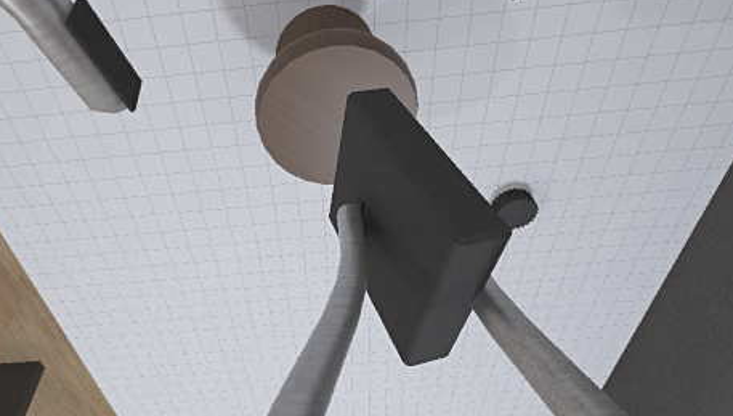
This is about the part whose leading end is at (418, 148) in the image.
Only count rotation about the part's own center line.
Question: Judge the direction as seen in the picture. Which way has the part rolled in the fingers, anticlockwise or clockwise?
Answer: anticlockwise

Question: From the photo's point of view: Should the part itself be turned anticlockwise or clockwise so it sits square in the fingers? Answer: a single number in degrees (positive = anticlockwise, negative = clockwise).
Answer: -19
